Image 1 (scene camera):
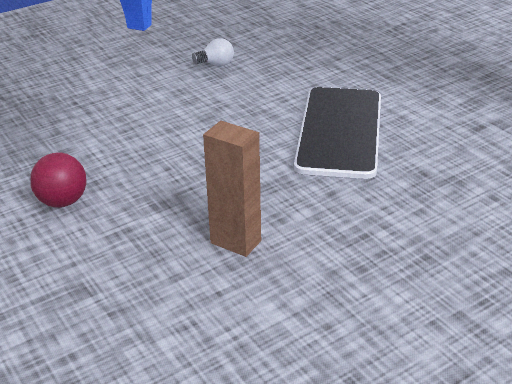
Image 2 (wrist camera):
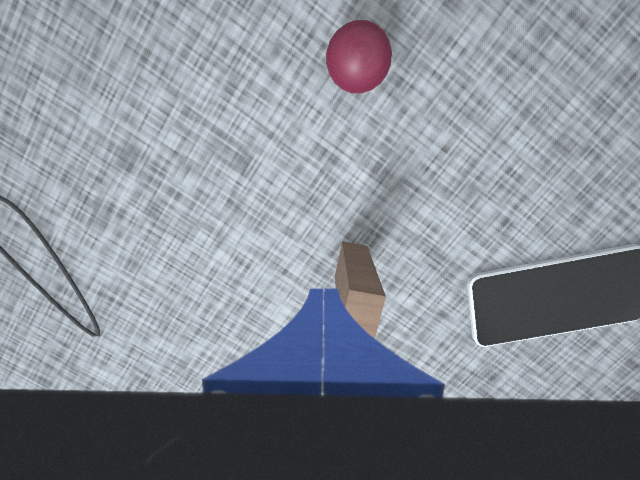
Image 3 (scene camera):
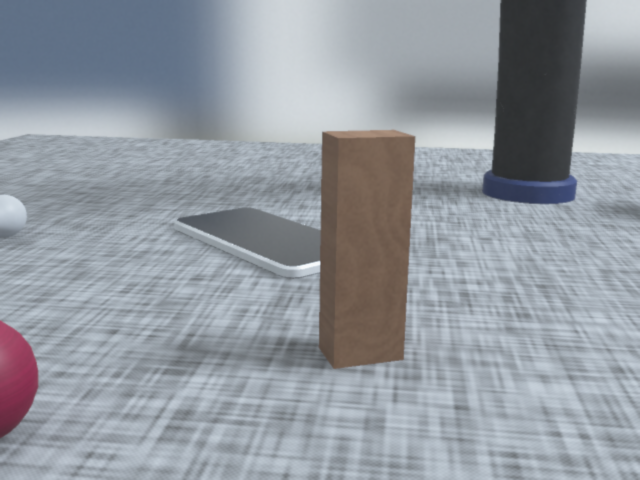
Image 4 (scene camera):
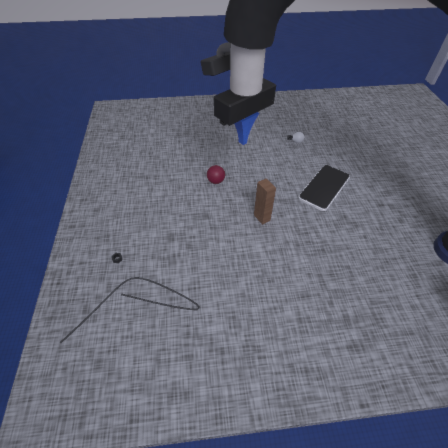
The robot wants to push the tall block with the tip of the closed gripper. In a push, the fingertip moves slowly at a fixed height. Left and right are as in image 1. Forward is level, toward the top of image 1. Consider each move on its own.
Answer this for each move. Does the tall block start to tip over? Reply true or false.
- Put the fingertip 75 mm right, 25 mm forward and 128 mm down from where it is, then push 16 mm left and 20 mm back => true
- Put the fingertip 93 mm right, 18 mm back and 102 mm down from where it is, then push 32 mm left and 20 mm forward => true
